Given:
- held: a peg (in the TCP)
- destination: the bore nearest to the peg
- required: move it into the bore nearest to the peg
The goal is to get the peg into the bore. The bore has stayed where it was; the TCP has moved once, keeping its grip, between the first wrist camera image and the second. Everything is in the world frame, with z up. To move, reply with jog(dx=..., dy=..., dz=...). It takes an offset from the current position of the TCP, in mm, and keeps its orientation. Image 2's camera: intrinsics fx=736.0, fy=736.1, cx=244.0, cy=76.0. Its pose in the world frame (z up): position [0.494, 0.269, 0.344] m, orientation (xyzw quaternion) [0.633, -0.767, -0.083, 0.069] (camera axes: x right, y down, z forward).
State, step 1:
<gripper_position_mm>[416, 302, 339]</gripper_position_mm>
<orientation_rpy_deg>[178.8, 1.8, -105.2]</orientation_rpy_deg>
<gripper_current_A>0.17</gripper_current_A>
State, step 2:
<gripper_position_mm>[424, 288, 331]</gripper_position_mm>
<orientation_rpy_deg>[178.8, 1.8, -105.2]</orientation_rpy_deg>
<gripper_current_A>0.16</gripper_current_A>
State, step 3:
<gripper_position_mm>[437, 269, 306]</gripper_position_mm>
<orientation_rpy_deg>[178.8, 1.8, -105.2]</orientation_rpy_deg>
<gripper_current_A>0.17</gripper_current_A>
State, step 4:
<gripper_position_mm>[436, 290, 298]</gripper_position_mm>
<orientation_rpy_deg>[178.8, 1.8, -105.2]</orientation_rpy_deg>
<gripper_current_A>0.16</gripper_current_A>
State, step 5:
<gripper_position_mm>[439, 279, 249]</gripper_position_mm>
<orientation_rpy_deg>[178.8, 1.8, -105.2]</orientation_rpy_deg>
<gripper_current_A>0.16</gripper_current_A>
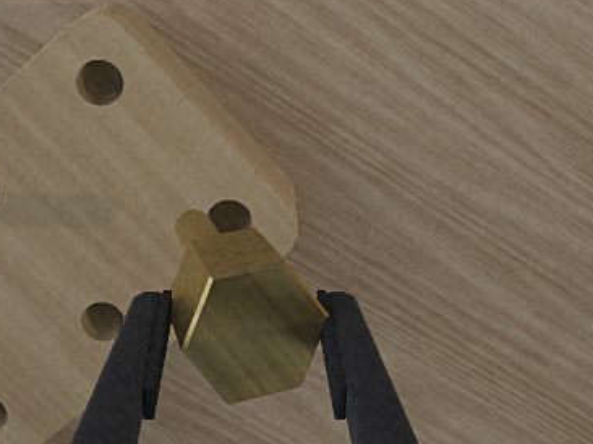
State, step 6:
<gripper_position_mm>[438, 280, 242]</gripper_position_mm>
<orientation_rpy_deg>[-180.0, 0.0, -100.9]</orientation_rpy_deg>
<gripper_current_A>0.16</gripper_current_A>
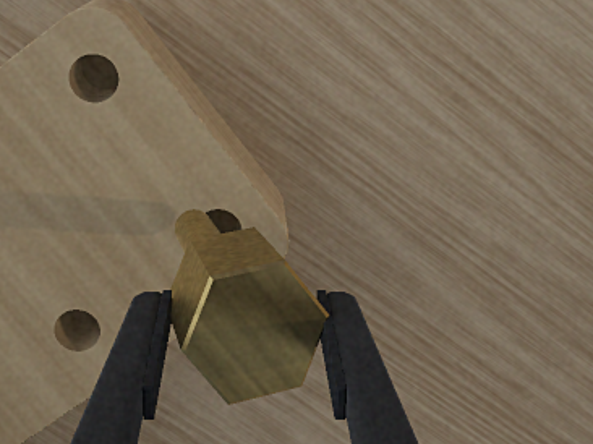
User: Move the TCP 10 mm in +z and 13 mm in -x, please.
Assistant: jog(dx=-13, dy=0, dz=10)
